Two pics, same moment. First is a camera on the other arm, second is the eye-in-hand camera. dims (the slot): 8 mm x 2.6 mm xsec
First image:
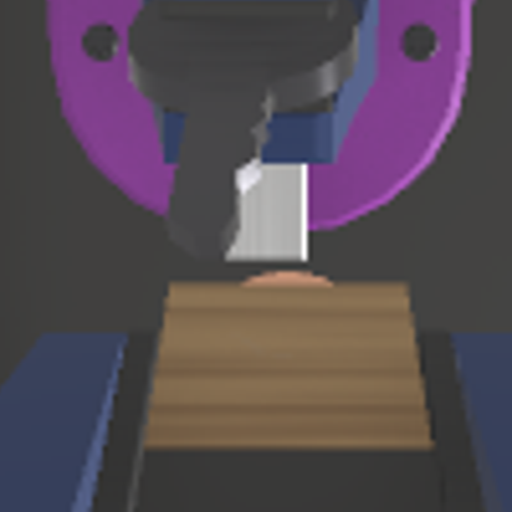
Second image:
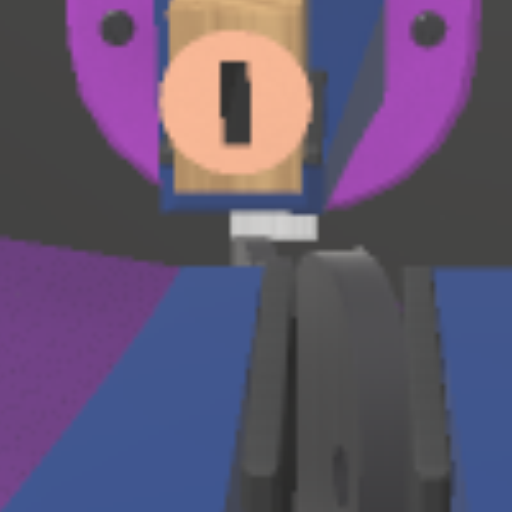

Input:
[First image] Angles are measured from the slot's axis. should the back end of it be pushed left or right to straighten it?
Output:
left

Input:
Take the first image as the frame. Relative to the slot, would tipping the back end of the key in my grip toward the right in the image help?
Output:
No

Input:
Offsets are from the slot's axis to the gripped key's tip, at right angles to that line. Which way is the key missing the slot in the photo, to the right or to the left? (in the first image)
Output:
It's missing it to the left.

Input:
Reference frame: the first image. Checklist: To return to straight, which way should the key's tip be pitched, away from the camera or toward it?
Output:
The tip should be pitched 14° toward the camera.

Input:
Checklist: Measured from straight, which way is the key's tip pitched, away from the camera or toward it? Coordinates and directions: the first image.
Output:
The tip is pitched 14° away from the camera.

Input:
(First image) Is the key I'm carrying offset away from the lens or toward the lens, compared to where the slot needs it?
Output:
It's offset toward the lens.
